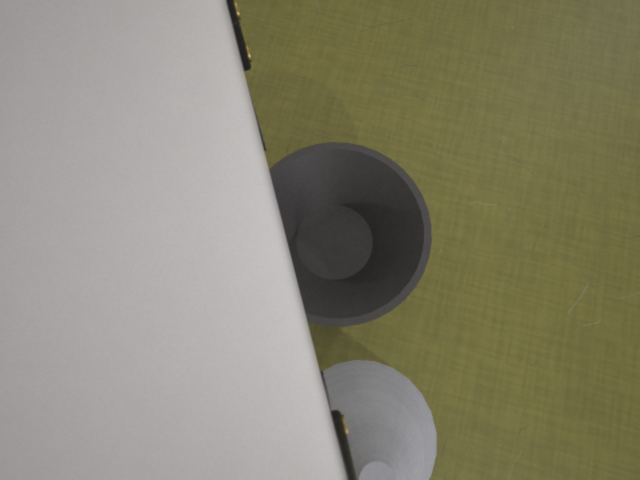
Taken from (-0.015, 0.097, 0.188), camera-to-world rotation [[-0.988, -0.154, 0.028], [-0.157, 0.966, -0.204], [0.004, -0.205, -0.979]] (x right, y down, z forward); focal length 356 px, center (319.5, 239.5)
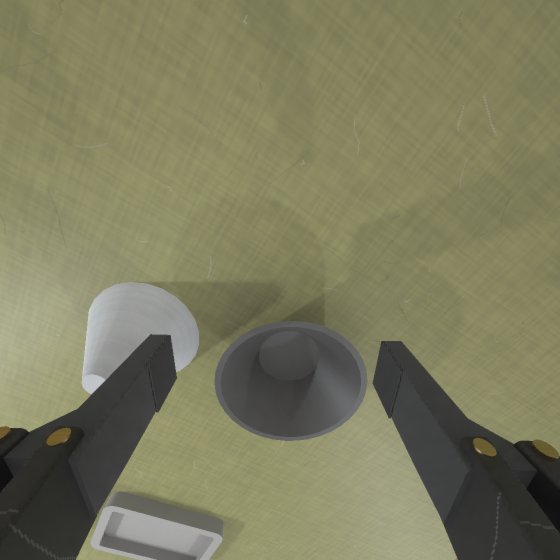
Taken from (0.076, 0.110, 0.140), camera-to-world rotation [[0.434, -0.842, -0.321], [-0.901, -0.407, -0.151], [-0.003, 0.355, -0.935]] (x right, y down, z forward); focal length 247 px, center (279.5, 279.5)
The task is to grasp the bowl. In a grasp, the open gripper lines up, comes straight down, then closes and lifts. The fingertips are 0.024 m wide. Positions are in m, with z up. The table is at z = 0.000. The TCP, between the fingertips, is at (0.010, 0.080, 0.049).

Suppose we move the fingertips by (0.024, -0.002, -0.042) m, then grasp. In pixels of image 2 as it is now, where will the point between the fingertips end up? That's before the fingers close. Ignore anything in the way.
(297, 282)

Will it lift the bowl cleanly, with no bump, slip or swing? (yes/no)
no

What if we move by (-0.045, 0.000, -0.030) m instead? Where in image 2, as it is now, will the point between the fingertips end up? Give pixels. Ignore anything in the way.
(245, 381)
